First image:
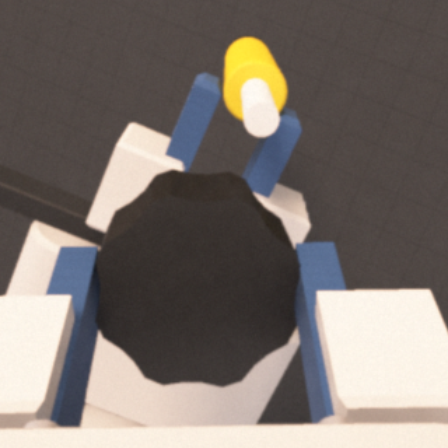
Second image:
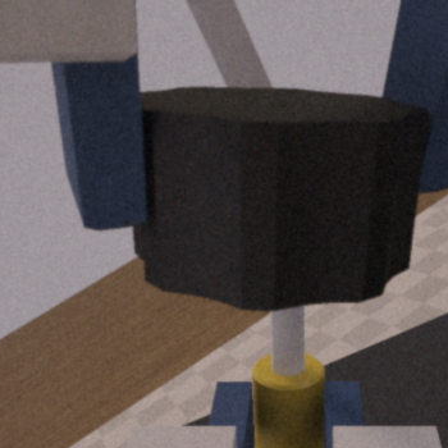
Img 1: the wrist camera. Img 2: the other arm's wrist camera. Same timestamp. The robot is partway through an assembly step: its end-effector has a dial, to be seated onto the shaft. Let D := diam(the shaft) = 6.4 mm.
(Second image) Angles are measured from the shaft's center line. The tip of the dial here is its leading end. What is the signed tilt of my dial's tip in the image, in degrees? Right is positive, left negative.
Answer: -3°
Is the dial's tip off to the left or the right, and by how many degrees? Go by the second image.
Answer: The left, 3°
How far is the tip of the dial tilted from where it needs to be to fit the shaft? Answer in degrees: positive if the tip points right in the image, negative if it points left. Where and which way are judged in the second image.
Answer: -3°
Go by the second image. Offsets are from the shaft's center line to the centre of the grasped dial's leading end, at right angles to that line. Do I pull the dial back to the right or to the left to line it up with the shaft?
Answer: right
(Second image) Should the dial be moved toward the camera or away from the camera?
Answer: away from the camera
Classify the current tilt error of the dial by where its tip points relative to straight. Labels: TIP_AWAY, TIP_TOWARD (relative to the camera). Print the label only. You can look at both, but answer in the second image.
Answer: TIP_TOWARD
